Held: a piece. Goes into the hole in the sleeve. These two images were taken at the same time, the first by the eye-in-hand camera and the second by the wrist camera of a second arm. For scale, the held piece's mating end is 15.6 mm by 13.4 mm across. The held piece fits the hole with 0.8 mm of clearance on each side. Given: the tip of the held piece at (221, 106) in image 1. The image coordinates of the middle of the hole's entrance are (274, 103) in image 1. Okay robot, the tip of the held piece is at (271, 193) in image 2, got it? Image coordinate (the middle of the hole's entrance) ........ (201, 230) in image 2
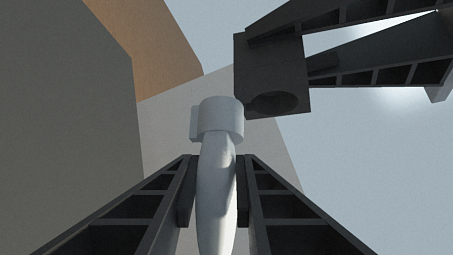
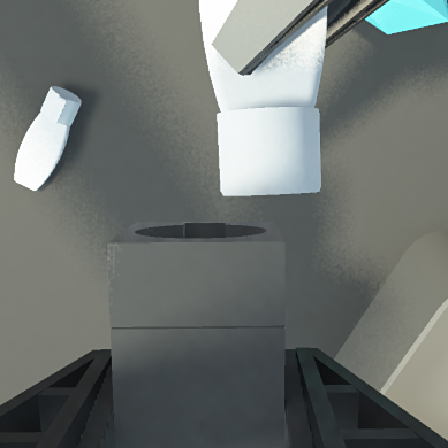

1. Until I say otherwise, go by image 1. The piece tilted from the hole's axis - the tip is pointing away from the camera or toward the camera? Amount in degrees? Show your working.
If it were straight, the piece would be seen about 60° from end-on
It's seen about 63° from end-on
Its rear end leans 63 - 60 = 3° away from the camera, so its tip points toward the camera
Answer: toward, 3 degrees
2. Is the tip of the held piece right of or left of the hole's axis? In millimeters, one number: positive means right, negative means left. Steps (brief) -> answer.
Tip at (221, 106), hole at (274, 103)
Gap along the axis ≈ 3.3 mm
Pushed straight in, it lands at (221, 96)
Its miss has a component of 52.6 px left
Scale that way ≈ 3.23 px/mm
Offset = 52.6 / 3.23 = 16.3 mm
Answer: -16.3
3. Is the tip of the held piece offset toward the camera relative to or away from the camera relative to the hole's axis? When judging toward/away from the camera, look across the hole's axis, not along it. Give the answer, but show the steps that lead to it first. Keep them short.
Image 1: tip at (221, 106), hole at (274, 103)
Image 2: tip at (271, 193), hole at (201, 230)
Let g be the gap along the axis, d the offset away from image 1's camera, and s the offset to the right in image 1
s ≈ -16.3 mm
In image 1 it looks -0.6 mm out along the axis: 0.87 g + 0.5 d + 0.05 s = -0.6
In image 2 it looks 9.4 mm across the axis (right is positive): -0.97 d - 0.24 s = 9.4
Solving: g = 3.5 mm, d = -5.7 mm
Answer: toward
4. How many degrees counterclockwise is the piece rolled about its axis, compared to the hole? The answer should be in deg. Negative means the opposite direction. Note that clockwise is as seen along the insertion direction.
-4
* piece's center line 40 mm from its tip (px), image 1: (215, 248)
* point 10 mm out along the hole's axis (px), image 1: (276, 132)
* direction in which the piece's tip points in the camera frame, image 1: [0.03, -0.92, 0.40]
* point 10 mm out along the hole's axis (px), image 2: (199, 141)
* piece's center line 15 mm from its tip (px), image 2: (266, 78)
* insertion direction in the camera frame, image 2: [0.01, 0.98, 0.18]
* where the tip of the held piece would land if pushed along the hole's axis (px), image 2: (271, 218)
